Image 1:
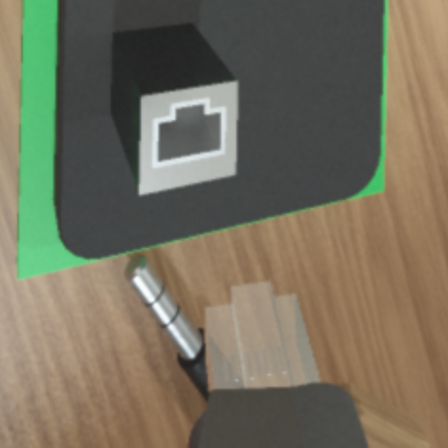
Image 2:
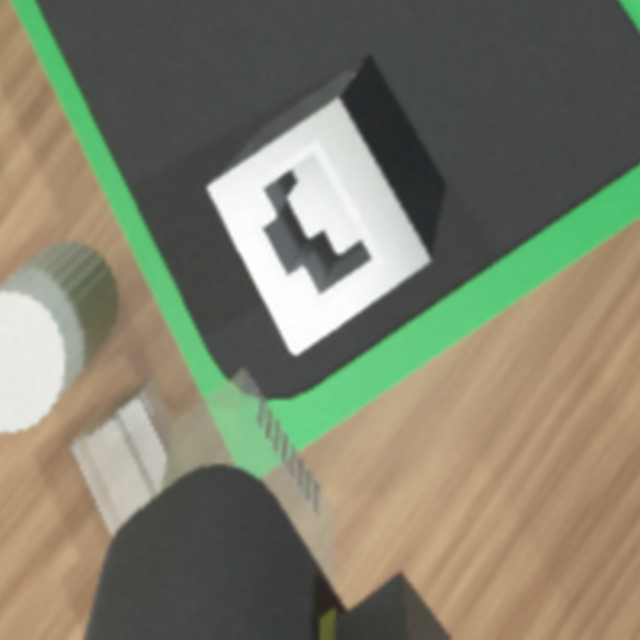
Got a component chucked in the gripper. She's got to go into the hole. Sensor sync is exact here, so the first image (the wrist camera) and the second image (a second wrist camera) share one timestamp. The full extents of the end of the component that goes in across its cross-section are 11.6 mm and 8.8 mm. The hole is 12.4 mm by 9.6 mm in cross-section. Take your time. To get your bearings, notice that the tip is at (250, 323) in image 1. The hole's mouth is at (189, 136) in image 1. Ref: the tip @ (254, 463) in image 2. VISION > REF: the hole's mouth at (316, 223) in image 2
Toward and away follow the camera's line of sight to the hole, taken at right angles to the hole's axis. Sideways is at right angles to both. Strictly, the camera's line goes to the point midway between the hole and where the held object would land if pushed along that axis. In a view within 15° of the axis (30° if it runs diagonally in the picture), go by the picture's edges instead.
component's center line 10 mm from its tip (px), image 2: (244, 562)
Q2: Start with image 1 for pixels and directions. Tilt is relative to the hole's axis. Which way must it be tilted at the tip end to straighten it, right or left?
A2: left
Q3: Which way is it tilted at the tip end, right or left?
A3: right
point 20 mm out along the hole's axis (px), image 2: (284, 284)
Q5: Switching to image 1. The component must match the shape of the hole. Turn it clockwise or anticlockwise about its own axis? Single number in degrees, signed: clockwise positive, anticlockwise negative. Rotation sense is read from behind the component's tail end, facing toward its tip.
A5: 2
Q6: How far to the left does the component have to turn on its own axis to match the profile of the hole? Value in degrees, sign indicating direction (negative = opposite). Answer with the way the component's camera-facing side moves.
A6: -2
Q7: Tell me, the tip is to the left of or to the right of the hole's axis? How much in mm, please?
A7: 4.2 mm left
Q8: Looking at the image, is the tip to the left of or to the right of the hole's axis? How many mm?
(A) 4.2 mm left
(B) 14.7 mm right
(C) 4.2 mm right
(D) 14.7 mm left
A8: A
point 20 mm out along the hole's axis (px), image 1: (223, 199)
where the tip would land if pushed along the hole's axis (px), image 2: (339, 265)
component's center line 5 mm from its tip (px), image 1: (257, 358)
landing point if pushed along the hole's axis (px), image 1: (165, 140)
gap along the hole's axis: 45.2 mm
